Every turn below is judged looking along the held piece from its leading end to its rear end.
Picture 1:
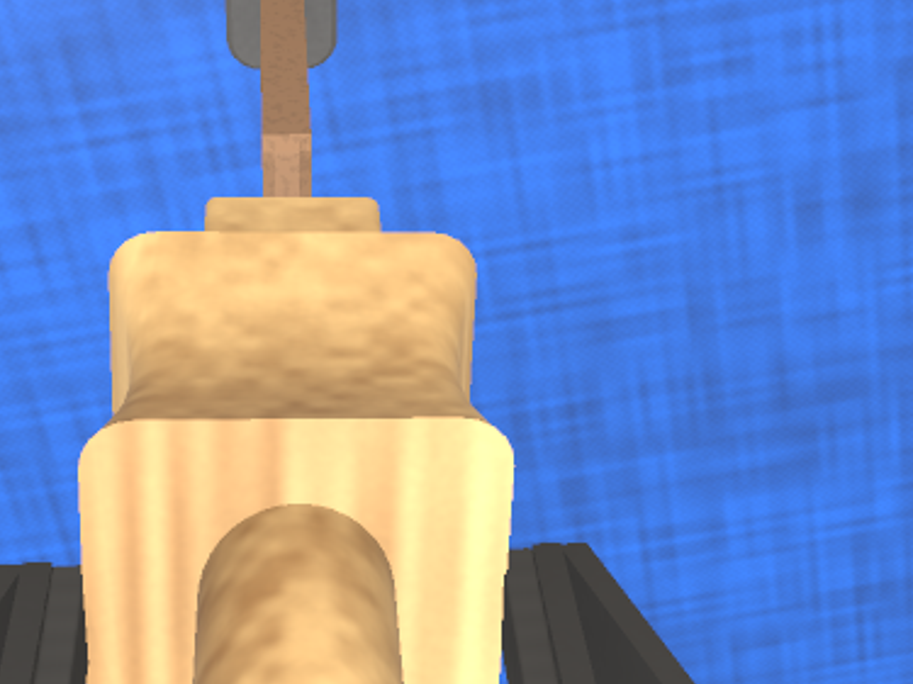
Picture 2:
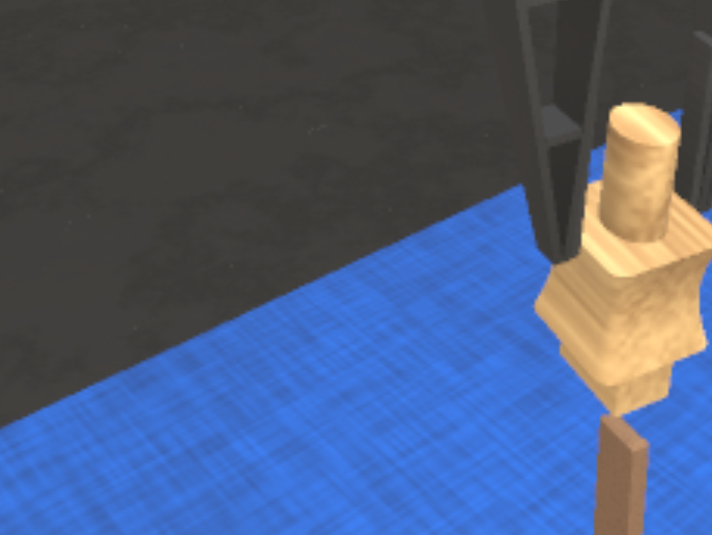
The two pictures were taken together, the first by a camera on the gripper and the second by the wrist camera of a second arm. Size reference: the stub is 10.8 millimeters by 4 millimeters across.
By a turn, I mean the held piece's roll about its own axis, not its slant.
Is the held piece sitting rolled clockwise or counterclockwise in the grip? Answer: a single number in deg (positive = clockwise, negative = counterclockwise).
-2

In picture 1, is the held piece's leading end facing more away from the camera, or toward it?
Away
